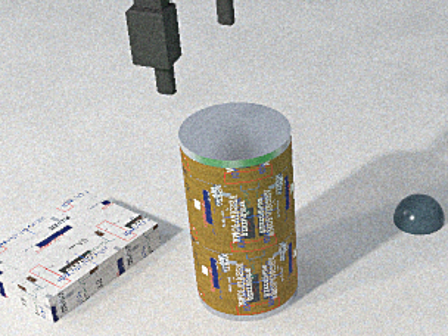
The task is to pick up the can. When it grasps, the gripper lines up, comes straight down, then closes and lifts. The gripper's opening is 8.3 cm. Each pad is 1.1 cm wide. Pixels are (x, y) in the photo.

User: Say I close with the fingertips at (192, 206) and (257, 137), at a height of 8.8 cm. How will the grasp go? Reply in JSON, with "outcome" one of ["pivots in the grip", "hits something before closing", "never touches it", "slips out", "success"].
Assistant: {"outcome": "success"}
